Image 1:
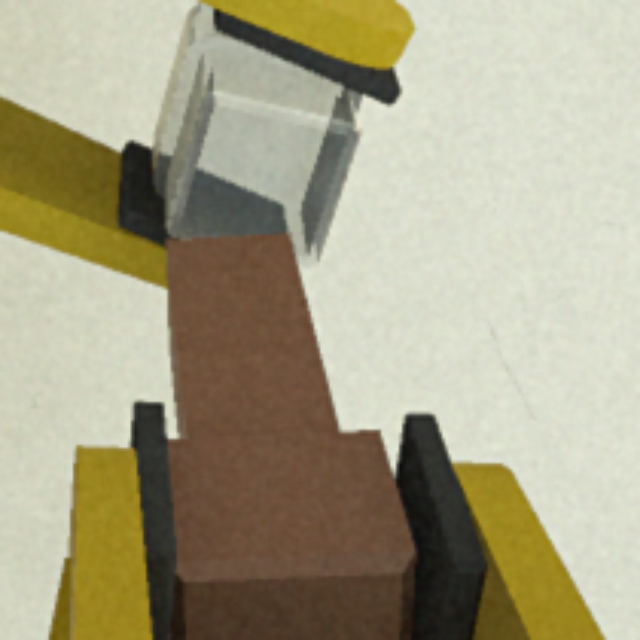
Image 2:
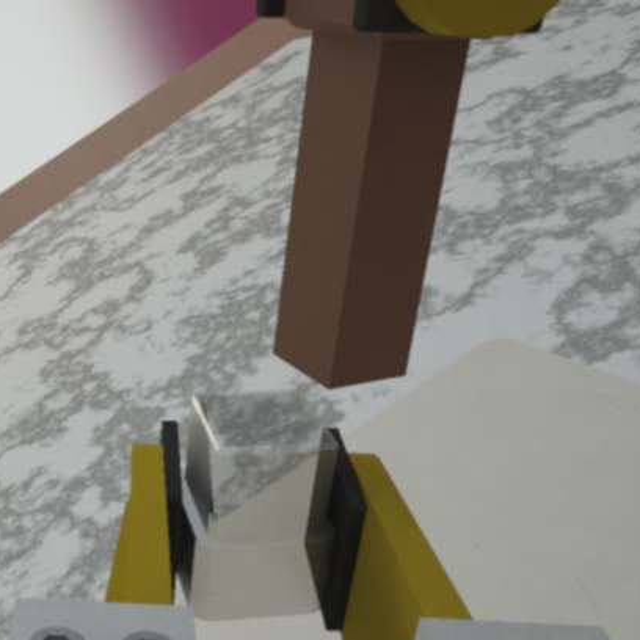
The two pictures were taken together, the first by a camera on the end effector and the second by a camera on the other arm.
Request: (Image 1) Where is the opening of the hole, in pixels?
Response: (262, 182)
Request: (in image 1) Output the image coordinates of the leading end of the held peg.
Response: (228, 291)
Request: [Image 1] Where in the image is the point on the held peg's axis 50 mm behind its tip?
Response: (282, 608)
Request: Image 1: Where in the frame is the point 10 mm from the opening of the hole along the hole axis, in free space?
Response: (267, 223)
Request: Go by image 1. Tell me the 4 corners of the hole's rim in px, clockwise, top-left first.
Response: (214, 104), (348, 136), (307, 258), (179, 227)
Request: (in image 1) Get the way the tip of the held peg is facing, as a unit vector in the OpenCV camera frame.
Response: [0.04, -0.49, 0.87]
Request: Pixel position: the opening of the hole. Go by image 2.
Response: (262, 418)
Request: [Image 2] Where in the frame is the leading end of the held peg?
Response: (337, 364)
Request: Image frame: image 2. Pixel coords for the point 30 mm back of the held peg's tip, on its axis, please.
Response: (376, 117)
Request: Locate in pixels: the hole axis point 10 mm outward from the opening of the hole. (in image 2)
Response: (271, 348)
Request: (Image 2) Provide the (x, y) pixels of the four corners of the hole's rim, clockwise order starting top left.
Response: (200, 396), (294, 391), (328, 442), (226, 447)
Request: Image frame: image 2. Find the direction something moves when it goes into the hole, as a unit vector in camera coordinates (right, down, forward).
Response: [-0.03, 0.88, 0.48]
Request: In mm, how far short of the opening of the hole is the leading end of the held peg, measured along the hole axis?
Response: 8.0 mm
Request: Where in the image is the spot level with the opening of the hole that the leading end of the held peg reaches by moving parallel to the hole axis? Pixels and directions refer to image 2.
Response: (328, 419)
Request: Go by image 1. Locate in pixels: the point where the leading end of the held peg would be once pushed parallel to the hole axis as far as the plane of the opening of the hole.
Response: (226, 257)
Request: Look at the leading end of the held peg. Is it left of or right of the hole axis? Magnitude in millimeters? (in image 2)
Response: right, 8.3 mm
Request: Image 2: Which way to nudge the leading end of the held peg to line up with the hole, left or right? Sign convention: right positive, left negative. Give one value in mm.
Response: -8.3
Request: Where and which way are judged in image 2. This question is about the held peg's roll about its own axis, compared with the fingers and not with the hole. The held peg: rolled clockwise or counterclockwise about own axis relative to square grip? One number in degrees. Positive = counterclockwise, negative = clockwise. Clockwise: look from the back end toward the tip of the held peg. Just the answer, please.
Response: 6
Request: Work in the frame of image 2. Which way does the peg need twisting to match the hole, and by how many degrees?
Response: Clockwise, 16°
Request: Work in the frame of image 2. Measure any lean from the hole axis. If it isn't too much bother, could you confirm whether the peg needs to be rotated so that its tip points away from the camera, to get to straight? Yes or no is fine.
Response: Yes
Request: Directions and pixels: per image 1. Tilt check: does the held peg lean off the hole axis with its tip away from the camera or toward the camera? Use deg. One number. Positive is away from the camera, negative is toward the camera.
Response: -2
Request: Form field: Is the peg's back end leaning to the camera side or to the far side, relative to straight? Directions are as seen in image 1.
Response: The back end leans 2° to the far side.
